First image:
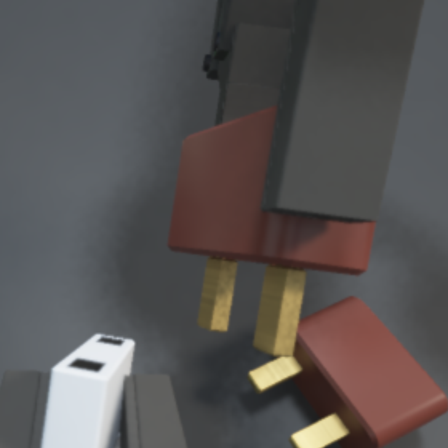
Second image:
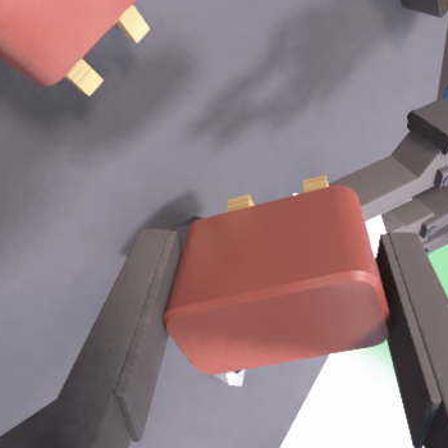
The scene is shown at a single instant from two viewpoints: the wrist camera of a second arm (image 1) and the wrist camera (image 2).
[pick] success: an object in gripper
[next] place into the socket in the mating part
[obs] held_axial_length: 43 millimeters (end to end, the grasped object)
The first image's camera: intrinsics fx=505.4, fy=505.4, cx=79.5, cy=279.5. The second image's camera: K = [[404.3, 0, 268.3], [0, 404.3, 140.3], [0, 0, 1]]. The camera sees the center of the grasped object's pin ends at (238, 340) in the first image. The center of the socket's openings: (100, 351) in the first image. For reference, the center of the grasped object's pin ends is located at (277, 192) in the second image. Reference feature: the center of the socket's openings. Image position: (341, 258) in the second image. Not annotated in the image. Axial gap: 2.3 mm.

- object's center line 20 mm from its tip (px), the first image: (254, 244)
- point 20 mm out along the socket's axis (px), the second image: (350, 312)
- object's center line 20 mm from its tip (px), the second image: (277, 243)
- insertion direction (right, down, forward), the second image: [0.02, -0.51, 0.86]
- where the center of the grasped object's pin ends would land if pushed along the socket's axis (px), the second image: (277, 187)
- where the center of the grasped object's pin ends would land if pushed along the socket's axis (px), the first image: (236, 351)
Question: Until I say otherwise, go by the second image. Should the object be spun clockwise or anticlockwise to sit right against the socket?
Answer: clockwise
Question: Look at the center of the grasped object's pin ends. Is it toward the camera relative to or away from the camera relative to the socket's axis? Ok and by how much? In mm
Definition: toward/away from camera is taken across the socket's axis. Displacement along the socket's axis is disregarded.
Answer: 30.6 mm toward
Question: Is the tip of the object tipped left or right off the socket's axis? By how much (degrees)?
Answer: 0°
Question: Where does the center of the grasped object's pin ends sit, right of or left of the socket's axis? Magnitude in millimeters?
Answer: 17.1 mm left
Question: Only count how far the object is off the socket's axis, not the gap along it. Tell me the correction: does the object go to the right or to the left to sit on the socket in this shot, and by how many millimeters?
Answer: To the right, 17.1 millimeters
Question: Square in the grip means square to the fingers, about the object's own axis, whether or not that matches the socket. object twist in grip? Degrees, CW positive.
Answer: -19°
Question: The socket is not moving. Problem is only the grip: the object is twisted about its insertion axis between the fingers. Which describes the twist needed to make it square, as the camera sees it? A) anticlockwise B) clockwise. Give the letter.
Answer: B
